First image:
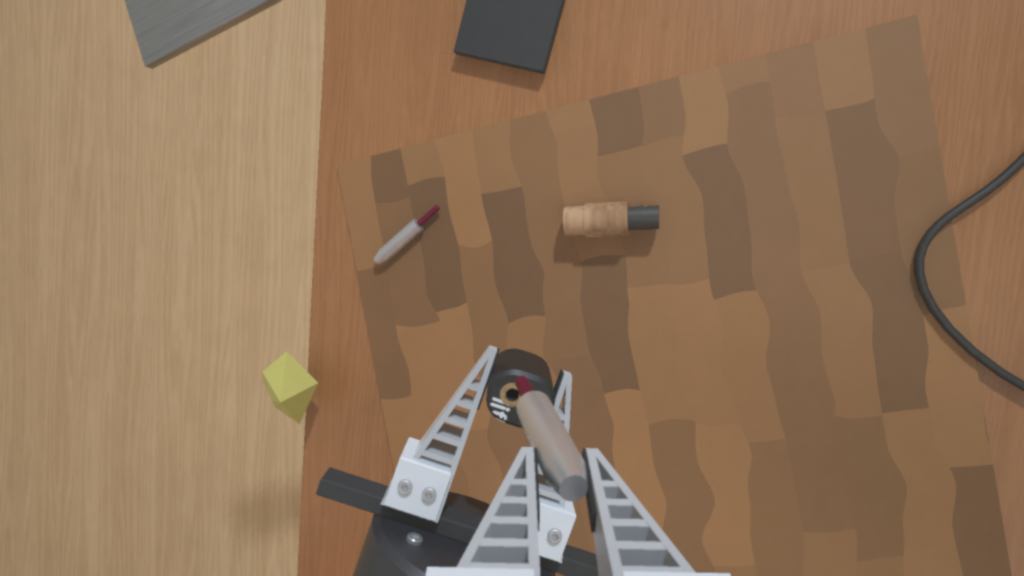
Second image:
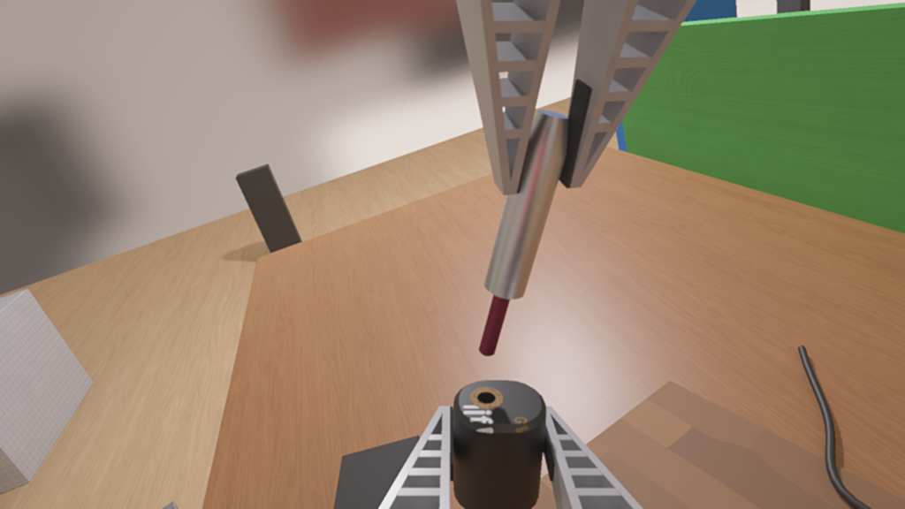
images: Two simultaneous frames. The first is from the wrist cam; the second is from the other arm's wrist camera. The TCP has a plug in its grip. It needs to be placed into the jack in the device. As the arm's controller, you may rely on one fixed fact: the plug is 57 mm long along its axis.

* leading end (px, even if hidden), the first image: x=521, y=381
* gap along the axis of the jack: 7.4 mm
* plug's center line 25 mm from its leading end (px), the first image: x=539, y=418
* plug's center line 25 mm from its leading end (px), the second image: x=511, y=260
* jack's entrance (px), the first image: x=512, y=394
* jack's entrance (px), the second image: x=486, y=397
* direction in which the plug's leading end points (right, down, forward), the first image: [-0.17, -0.24, 0.96]
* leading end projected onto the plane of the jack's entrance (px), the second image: x=485, y=378
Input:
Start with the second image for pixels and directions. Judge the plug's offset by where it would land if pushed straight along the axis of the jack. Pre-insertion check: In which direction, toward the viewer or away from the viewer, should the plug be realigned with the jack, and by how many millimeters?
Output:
Toward the viewer, 7.3 mm
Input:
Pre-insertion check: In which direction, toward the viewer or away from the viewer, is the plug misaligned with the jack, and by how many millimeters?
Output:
Away from the viewer, 7.3 mm
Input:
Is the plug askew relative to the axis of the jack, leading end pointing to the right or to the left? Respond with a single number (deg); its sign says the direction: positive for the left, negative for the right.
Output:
11
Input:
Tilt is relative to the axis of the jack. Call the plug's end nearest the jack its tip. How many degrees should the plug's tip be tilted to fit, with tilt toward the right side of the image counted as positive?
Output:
11°
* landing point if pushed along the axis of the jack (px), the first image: x=520, y=373
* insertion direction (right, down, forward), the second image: [0.00, 0.91, 0.42]
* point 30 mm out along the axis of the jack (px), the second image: x=490, y=282
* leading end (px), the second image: x=486, y=353
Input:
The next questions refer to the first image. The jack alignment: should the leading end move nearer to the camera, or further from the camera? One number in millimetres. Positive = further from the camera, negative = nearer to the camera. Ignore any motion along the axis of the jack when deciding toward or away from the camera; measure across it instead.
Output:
6.8
